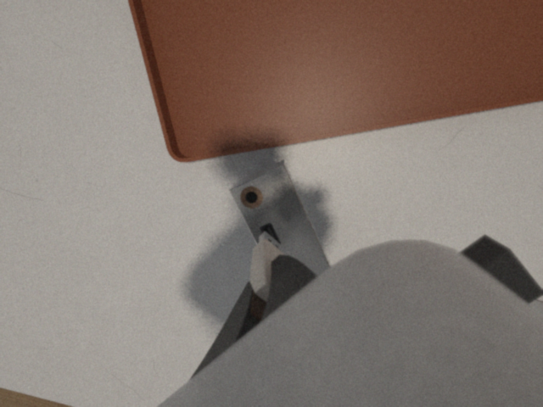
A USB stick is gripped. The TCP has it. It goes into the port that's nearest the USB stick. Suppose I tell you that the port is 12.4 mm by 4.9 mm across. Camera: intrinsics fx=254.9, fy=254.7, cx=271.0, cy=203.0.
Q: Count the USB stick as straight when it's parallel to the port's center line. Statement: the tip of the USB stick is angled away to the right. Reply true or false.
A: false
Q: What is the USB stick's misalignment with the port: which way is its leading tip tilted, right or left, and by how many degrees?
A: Left, 4 degrees
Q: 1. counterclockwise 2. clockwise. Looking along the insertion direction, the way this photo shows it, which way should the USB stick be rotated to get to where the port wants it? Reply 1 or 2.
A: 2
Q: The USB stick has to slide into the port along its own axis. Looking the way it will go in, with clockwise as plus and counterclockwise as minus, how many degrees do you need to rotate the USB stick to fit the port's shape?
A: +21°
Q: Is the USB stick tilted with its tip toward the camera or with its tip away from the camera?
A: It's tilted 8° with its tip toward the camera.
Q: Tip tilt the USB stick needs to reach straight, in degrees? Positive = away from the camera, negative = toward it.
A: +8°
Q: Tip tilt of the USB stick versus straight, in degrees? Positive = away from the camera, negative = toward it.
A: -8°
